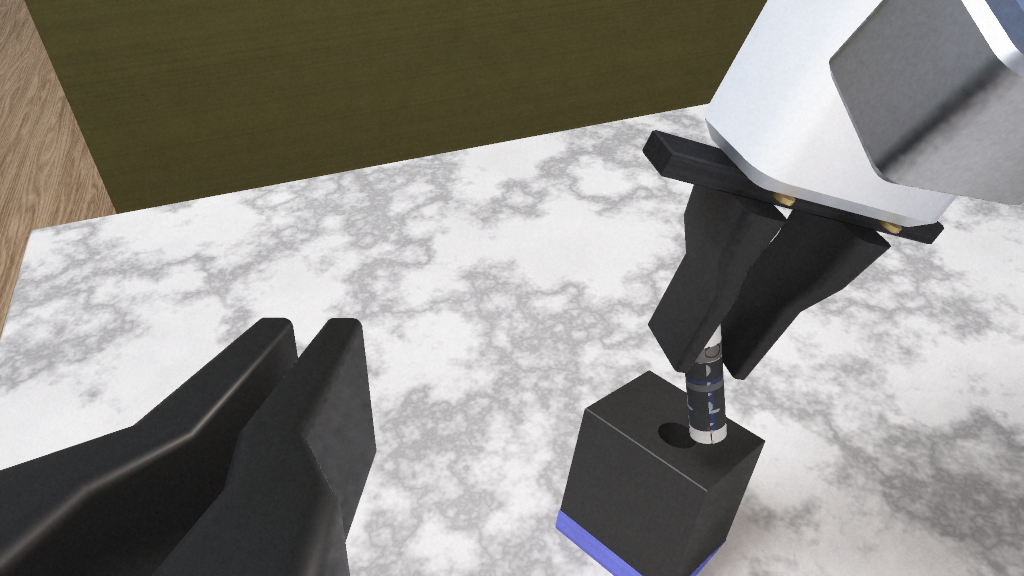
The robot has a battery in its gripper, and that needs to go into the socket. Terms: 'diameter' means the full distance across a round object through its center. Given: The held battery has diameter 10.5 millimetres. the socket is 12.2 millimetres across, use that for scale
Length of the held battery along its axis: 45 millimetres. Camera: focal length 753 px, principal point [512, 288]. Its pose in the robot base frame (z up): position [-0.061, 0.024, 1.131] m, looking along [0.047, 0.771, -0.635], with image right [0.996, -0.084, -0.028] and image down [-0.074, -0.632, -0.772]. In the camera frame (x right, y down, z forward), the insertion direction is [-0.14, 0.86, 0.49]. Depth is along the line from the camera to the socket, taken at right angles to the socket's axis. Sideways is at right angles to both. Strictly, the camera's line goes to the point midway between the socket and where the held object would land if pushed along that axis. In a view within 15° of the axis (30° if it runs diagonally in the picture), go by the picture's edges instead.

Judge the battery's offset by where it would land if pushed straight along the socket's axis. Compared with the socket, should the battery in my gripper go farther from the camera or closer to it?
It should go farther from the camera.
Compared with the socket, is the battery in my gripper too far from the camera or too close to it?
It's too close to the camera.
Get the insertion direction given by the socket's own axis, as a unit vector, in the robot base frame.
[-0.19, -0.16, -0.97]
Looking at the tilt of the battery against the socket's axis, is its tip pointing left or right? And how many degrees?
right, 18.3°
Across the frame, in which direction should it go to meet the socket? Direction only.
left
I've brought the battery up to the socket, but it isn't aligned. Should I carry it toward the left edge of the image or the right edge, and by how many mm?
The left edge, 8.4 mm
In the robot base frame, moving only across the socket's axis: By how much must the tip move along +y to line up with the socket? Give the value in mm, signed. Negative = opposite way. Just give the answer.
13.3
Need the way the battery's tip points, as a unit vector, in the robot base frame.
[0.11, -0.28, -0.95]
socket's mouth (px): [677, 435]
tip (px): [708, 434]
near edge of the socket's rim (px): [673, 446]
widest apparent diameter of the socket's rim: 40 px
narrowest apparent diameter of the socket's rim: 23 px
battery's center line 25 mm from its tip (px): [703, 360]
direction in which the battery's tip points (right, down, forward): [0.16, 0.90, 0.40]
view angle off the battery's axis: 54.1°
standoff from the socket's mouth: 12.3 mm
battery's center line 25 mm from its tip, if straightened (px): [732, 364]
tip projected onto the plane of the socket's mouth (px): [697, 465]
